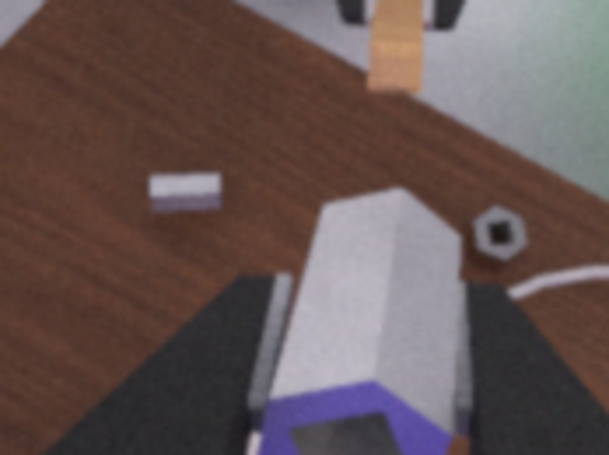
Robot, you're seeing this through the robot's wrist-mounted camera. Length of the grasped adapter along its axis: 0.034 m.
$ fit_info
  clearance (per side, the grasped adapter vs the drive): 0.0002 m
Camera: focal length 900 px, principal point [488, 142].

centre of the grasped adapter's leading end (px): [384, 251]
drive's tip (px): [395, 71]
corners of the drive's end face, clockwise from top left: [373, 49], [419, 51], [416, 93], [372, 91]
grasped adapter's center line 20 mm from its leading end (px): [366, 357]
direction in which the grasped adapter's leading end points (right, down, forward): [0.00, -0.49, 0.87]
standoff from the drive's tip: 46.4 mm
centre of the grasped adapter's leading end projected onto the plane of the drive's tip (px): [393, 112]
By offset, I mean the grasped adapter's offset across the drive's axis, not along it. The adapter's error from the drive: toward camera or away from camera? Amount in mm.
Away from camera, 7.7 mm.
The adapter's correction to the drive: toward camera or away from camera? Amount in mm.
Toward camera, 7.7 mm.
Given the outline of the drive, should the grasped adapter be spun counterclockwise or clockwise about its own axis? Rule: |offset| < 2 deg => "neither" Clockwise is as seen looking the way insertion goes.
clockwise
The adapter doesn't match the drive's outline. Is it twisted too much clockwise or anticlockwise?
anticlockwise
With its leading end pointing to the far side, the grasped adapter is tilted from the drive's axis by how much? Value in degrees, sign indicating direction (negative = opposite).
-4.7
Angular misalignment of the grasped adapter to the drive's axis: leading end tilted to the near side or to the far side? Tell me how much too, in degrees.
4.7 deg to the near side
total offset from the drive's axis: 7.7 mm
